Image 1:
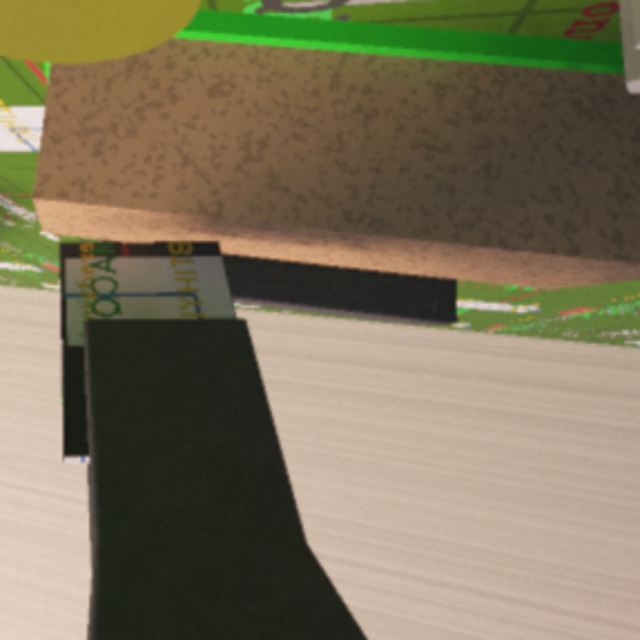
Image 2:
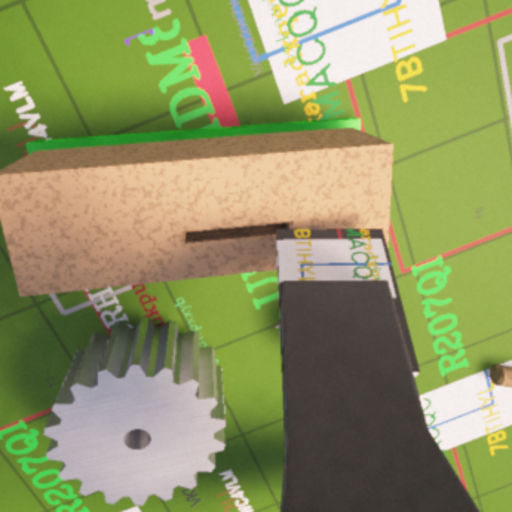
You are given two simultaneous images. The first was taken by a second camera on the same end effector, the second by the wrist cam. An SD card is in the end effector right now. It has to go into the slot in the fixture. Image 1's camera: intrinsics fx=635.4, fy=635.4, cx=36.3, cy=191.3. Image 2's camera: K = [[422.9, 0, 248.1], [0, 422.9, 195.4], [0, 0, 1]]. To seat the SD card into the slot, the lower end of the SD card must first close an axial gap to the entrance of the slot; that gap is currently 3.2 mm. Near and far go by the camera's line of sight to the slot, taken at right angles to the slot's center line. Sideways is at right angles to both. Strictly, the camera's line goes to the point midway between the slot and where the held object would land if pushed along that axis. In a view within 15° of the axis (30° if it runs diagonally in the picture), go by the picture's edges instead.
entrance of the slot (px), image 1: (277, 239)
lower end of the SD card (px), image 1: (138, 245)
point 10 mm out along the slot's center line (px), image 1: (274, 306)
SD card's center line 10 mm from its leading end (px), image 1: (145, 301)
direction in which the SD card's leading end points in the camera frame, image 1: [0.01, -0.73, 0.68]
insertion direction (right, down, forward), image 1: [0.12, -0.97, 0.22]
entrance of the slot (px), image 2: (237, 233)
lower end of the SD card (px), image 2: (328, 231)
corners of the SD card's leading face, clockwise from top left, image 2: (275, 228), (382, 227), (380, 233), (275, 234)
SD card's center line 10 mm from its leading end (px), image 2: (334, 268)
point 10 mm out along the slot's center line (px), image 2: (241, 252)
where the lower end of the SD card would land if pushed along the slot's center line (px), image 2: (324, 226)
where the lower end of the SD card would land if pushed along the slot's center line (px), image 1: (139, 224)

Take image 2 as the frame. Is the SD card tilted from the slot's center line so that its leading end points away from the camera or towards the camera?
towards

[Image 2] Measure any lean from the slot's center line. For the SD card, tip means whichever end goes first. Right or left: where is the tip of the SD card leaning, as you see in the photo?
right

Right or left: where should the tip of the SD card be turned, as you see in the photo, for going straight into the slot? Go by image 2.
left
